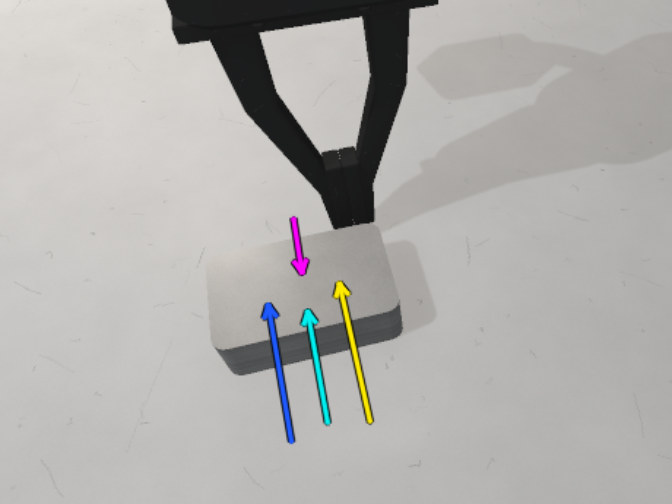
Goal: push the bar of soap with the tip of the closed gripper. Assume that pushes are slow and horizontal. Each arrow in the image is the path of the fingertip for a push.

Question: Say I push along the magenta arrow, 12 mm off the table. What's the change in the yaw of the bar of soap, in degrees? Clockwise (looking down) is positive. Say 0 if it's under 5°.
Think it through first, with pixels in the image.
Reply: The push goes from [293, 218] to [302, 272].
In the image, it goes mostly down.
The center of mass is at [306, 297].
The push's line passes through the center of mass.
Pushing down, through the center of mass, slides it with almost no turn.
Answer: 0
